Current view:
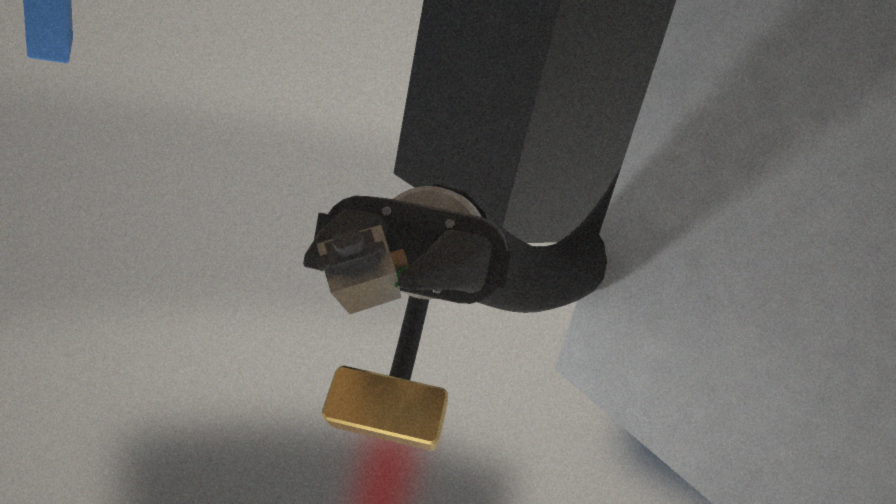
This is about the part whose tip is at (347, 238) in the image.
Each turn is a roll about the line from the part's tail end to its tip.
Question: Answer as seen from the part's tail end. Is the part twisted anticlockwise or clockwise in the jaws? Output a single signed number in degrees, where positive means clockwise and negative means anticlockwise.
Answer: 31.3
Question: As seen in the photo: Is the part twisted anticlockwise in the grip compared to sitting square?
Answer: Yes
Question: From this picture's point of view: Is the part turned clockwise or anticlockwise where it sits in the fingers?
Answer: Anticlockwise
